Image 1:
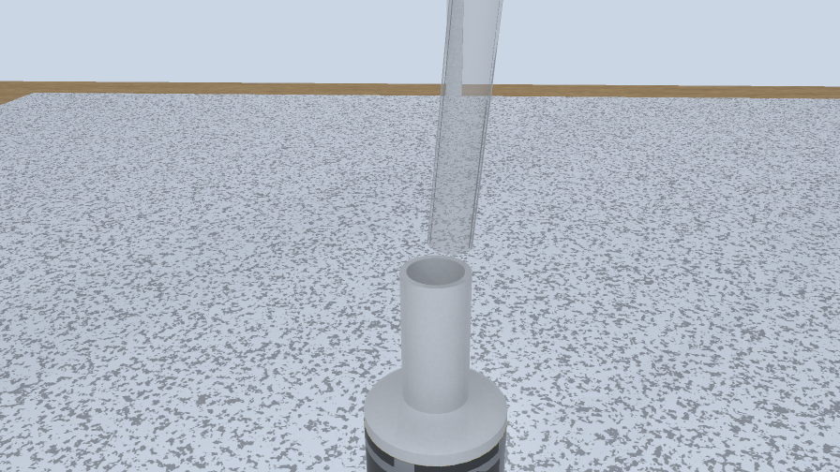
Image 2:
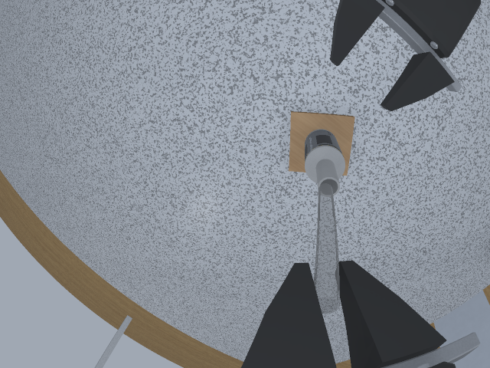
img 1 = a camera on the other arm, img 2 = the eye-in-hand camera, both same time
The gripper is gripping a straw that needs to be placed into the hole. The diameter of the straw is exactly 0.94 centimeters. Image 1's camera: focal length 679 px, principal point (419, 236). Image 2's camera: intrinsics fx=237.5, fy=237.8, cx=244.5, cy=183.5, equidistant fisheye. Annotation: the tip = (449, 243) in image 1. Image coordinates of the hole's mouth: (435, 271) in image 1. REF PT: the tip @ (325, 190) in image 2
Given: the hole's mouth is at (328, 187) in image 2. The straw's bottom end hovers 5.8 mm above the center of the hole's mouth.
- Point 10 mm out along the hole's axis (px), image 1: (435, 227)
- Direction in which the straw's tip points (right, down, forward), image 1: [-0.07, 0.89, 0.44]
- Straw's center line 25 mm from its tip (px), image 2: (326, 209)
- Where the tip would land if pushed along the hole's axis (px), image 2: (324, 185)
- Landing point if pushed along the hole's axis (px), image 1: (449, 269)
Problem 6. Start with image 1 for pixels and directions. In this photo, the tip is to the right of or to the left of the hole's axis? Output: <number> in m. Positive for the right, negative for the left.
0.0029
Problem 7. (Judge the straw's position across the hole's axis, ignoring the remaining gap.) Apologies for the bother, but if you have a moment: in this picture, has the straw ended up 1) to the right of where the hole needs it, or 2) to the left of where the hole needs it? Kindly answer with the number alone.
1
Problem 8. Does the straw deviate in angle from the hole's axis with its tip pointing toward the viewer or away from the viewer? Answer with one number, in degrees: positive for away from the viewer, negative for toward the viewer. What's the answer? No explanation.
2
